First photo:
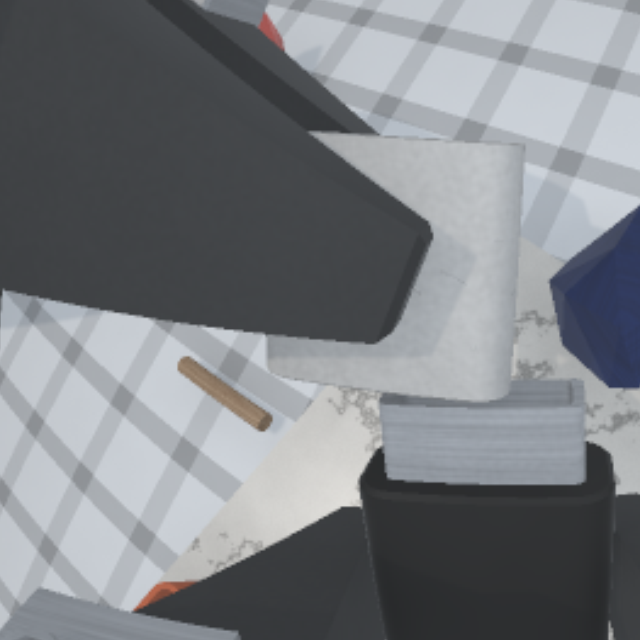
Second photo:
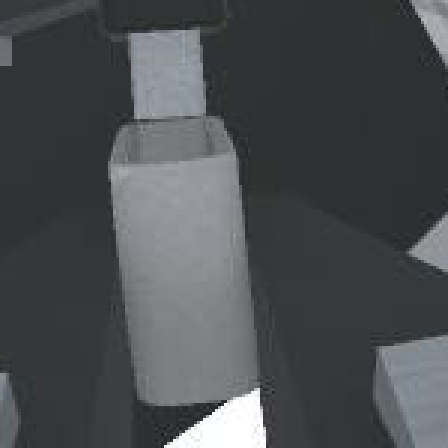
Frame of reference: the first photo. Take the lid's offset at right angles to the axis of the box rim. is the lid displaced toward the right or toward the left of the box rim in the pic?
toward the left
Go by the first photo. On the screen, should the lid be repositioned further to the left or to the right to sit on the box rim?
It should be repositioned further to the right.
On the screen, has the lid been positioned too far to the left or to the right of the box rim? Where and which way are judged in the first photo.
It has been positioned too far to the left.
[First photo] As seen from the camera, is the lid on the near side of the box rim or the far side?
far
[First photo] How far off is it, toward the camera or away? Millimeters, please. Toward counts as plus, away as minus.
-1.8 mm
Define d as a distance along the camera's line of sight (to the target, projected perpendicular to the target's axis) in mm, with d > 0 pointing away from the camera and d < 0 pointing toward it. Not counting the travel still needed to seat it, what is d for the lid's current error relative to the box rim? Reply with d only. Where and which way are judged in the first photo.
1.8
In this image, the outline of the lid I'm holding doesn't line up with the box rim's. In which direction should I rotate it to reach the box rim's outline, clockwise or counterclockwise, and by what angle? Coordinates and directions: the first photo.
Clockwise, 1.8°.
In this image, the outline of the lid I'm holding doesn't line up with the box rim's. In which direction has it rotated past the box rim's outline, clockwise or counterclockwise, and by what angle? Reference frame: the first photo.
Counterclockwise, 1.8°.
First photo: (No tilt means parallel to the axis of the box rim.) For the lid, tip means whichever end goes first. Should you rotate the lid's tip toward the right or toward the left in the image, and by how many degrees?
Toward the right, 5.4°
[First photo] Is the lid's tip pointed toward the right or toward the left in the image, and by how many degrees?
Toward the left, 5.4°
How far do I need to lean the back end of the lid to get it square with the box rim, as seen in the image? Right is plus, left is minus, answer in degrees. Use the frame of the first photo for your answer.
-5.4°
